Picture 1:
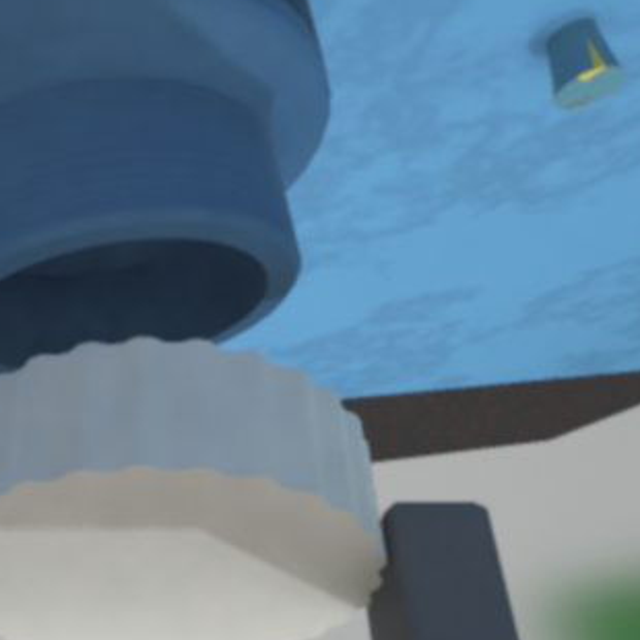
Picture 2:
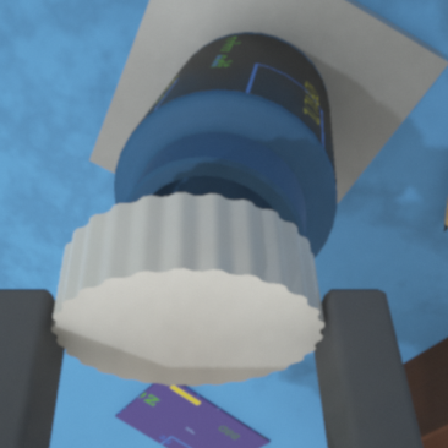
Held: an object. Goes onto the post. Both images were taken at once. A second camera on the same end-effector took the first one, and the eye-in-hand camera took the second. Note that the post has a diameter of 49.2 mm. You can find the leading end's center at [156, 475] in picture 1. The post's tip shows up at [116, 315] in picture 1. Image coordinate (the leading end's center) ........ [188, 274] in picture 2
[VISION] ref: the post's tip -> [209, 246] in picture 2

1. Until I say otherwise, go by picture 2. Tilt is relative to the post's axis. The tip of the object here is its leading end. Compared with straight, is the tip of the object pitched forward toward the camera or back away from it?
The tip is pitched forward toward the camera.

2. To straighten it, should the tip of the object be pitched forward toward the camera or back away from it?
The tip should be pitched back away from the camera.

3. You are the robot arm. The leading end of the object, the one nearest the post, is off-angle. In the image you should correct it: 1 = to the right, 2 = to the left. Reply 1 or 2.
1

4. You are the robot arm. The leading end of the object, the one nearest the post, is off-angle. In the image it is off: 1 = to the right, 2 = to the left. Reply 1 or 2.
2

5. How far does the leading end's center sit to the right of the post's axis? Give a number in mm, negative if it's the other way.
-2.7

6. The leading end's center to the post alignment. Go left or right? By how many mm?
right, 2.7 mm

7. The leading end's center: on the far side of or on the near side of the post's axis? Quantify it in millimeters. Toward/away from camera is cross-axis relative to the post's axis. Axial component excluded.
near side, 5.5 mm

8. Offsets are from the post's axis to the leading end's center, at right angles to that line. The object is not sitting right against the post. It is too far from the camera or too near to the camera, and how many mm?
Too near to the camera, by 5.5 mm.
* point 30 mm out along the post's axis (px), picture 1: [159, 541]
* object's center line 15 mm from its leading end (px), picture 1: [155, 579]
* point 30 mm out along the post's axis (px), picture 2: [186, 323]
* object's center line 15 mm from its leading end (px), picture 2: [188, 335]
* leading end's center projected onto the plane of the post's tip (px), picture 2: [204, 225]
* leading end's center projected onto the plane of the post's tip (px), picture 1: [129, 330]
